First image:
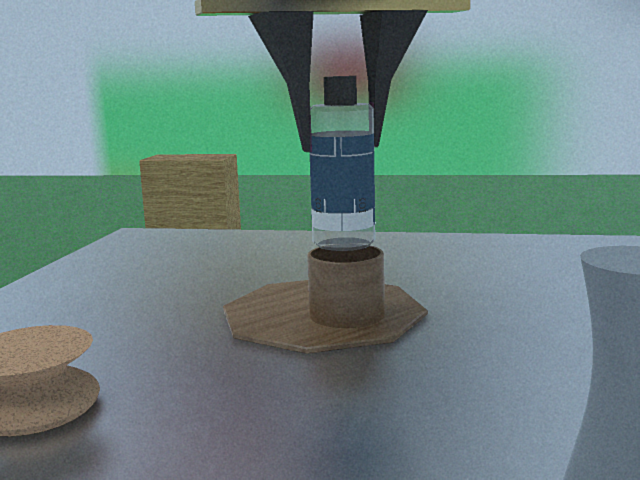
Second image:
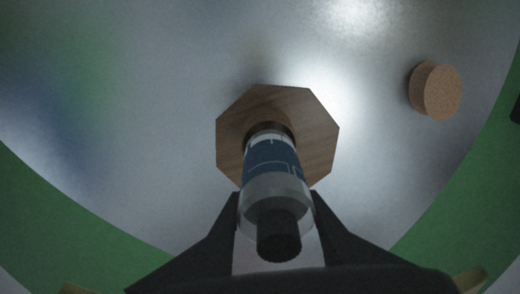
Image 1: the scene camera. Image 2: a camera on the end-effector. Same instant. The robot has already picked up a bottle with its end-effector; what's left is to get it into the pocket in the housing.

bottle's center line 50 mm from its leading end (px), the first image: [341, 133]
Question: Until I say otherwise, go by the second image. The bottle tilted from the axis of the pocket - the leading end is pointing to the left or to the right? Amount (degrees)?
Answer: 0 deg
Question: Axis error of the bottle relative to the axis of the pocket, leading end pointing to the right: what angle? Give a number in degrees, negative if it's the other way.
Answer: 0
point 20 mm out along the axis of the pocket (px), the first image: [344, 209]
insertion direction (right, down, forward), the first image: [0.03, 0.97, 0.23]
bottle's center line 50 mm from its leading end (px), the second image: [275, 203]
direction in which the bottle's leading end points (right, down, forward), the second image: [0.00, -0.39, 0.92]
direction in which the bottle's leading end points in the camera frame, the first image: [0.03, 0.97, 0.23]
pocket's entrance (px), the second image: [269, 146]
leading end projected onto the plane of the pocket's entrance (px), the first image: [344, 252]
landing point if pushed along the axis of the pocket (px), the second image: [269, 148]
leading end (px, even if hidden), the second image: [269, 151]
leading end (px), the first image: [343, 243]
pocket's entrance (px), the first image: [345, 252]
